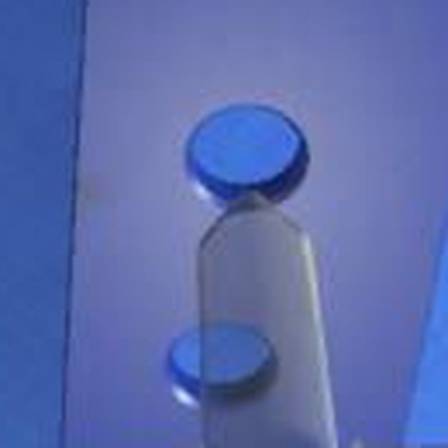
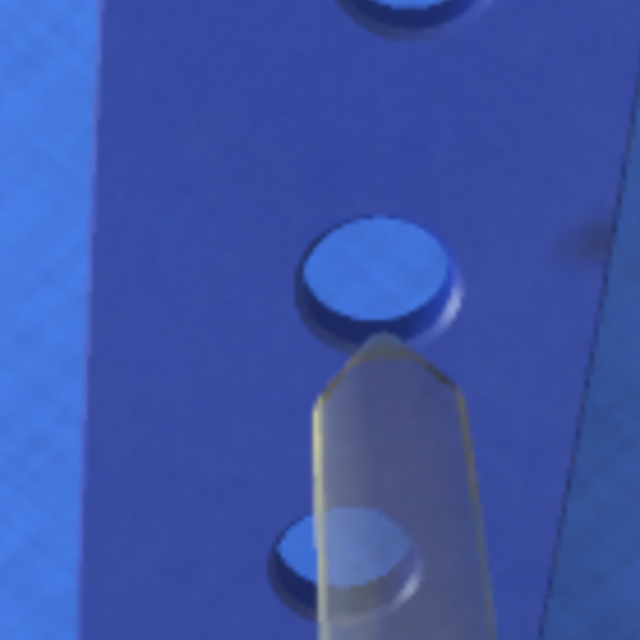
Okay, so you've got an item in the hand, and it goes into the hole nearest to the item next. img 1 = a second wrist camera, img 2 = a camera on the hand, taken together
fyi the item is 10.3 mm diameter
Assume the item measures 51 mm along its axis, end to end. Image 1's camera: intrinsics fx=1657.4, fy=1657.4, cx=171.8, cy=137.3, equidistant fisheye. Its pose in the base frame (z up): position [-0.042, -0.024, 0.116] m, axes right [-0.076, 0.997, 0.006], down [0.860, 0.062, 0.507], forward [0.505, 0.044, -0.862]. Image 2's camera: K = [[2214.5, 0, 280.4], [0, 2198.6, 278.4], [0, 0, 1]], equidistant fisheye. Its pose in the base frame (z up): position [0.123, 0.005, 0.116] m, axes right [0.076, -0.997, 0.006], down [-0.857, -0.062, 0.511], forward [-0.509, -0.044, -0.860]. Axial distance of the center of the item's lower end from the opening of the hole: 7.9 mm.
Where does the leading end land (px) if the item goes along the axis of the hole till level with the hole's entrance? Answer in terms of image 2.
(379, 289)
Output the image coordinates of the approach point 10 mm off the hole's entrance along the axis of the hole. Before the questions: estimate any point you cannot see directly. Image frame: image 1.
(251, 215)
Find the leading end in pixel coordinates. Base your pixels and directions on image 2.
(384, 347)
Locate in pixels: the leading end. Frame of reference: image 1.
(249, 202)
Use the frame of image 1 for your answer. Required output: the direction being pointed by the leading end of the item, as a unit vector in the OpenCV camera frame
[-0.01, -0.51, 0.86]
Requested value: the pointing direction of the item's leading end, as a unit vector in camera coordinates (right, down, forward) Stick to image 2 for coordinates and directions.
[-0.01, -0.51, 0.86]
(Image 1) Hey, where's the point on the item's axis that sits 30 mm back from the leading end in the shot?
(266, 409)
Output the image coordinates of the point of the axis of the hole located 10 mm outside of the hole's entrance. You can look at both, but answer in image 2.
(384, 362)
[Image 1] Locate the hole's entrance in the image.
(246, 159)
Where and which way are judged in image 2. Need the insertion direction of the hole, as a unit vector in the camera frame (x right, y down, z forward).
[-0.01, -0.51, 0.86]
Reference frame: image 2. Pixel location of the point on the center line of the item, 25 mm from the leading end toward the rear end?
(402, 568)
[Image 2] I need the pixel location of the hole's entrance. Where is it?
(378, 288)
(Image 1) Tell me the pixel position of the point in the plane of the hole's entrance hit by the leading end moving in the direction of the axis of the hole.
(245, 158)
